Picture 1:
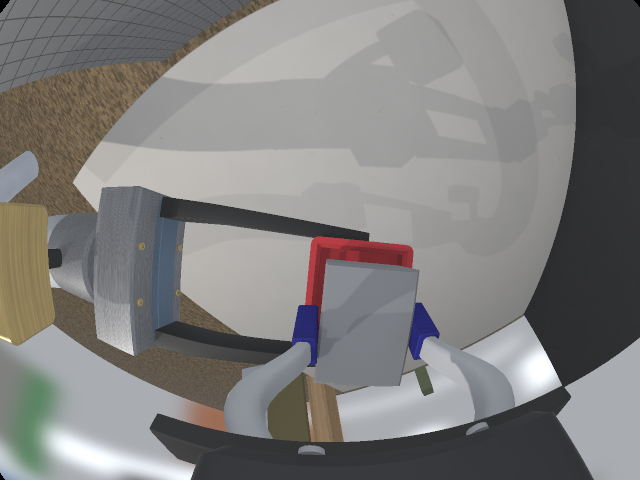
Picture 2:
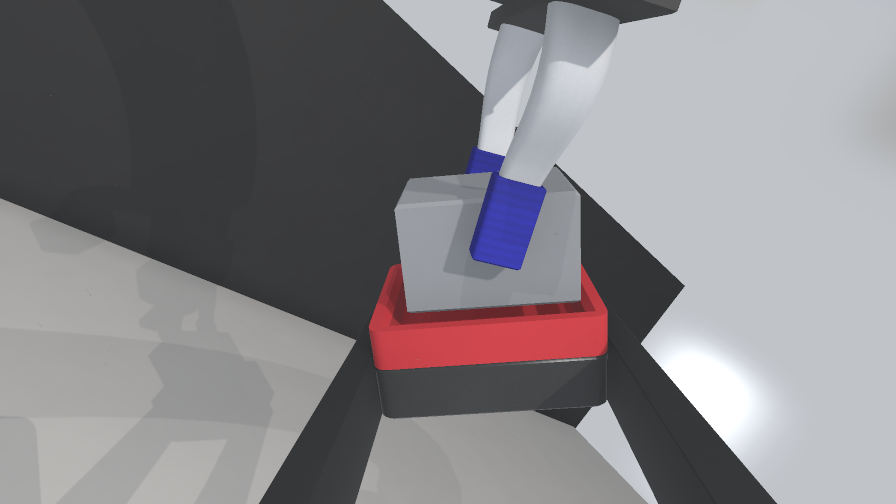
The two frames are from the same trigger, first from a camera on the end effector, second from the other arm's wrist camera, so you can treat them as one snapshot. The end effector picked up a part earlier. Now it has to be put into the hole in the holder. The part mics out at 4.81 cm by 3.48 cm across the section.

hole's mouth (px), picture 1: [357, 306]
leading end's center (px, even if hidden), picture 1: [357, 310]
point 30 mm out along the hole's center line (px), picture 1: [367, 323]
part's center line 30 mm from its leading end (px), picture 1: [366, 330]
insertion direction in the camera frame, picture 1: [0.02, 0.04, 1.00]
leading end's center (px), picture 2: [490, 284]
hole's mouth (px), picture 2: [483, 285]
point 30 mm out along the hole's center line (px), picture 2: [476, 190]
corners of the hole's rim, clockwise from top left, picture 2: [403, 268], [561, 256], [586, 308], [387, 322]
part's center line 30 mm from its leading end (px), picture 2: [484, 189]
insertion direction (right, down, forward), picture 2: [0.09, 0.94, 0.33]
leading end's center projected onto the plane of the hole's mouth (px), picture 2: [490, 285]
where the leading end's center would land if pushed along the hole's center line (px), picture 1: [357, 310]

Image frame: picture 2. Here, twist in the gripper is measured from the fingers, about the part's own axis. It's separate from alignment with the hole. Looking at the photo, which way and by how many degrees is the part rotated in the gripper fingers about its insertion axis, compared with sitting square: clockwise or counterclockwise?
clockwise, 6°

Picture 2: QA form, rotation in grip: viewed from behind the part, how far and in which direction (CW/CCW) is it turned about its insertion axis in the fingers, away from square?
6° CW

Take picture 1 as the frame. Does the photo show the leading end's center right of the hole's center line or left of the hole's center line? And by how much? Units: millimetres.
left, 0.3 mm

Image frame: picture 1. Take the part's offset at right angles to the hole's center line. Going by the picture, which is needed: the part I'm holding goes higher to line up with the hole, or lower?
higher
